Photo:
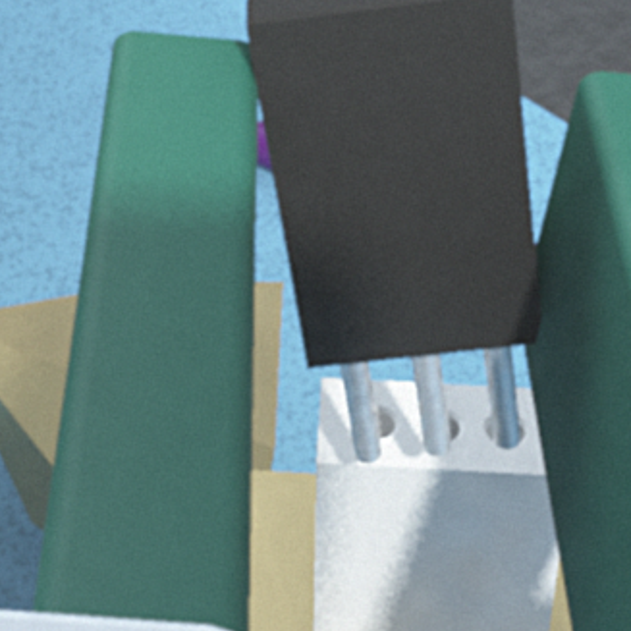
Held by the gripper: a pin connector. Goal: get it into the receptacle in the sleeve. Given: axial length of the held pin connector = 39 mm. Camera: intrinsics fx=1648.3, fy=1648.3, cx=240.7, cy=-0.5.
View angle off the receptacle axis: 44°
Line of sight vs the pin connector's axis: 46°
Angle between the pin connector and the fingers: 96°
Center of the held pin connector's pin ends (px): [437, 446]
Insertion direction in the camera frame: [0.01, 0.85, 0.52]
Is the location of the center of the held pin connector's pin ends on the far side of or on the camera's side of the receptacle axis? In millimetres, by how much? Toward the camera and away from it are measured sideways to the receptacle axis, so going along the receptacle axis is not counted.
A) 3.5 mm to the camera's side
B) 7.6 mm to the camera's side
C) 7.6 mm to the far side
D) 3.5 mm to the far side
B
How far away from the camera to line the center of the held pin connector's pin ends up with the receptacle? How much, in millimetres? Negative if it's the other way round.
+7.6
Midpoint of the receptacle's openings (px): [441, 425]
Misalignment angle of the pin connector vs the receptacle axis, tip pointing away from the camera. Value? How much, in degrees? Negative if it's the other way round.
-2
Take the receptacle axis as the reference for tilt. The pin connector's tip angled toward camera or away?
toward
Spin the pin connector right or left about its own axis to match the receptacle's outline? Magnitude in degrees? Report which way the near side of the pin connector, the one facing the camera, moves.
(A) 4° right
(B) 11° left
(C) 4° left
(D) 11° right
C
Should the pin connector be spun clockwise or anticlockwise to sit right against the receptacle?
clockwise
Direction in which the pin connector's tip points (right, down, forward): [0.16, 0.87, 0.47]
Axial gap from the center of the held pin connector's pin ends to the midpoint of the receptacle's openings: 5.6 mm
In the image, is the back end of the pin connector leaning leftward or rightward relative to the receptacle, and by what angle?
Leftward, 9°
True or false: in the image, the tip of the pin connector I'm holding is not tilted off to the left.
True
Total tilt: 9°
